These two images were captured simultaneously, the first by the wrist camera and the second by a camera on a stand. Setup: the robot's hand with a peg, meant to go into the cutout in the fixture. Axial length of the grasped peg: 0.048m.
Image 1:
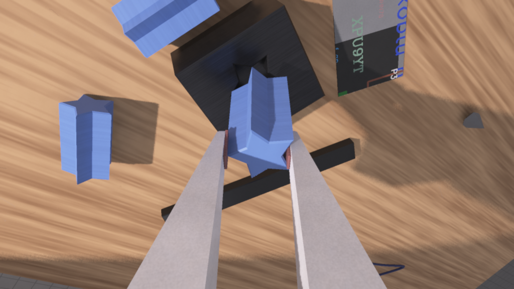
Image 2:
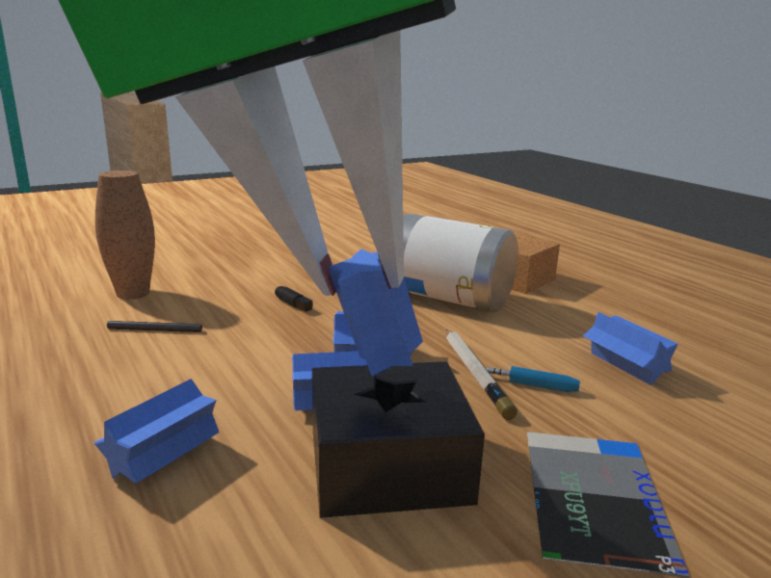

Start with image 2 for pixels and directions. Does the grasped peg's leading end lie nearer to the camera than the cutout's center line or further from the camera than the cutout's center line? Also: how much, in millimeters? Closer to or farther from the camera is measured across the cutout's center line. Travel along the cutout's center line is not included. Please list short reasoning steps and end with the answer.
Image 2: tip at [392, 356], cutout at [391, 392]
Image 1: tip at [261, 90], cutout at [255, 81]
Let g be the gap along the axis, d the offset away from image 2's camera, and s the offset to the right in image 2
s ≈ -0.4 mm
In image 2 it looks 15.7 mm out along the axis: 0.86 g + 0.51 d = 15.7
In image 1 it looks 5.7 mm out along the axis: 0.46 g - 0.86 d + 0.2 s = 5.7
Solving: g = 16.9 mm, d = 2.3 mm
Final answer: Further, 2.3 mm
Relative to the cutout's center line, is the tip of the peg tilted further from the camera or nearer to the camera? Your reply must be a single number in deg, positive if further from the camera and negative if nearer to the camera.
6
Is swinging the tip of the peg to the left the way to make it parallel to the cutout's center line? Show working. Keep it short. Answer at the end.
Tip at [392, 356]
30 mm back along its center line: [372, 299]
If it were straight, that would be at [394, 294]
The difference has a component of 21.5 px to the left
At about 2.35 px/mm, that's 21.5 / 2.35 = 9.1 mm
Its rear end leans asin(9.1 / 30) = 18° that way, so its tip points to the right
Final answer: Yes
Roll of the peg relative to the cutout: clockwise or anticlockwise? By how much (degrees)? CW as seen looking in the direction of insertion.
Clockwise, 27°
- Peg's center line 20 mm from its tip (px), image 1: [261, 114]
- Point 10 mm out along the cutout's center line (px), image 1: [259, 88]
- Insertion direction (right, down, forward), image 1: [-0.27, -0.53, 0.80]
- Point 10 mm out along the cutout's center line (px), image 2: [392, 372]
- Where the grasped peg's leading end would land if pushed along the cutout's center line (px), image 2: [390, 389]
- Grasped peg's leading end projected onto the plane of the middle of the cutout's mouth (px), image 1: [253, 78]
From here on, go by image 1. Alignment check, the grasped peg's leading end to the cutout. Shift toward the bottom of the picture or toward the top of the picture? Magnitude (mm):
Down, 2.1 mm
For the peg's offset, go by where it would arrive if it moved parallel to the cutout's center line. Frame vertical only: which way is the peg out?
Toward the top
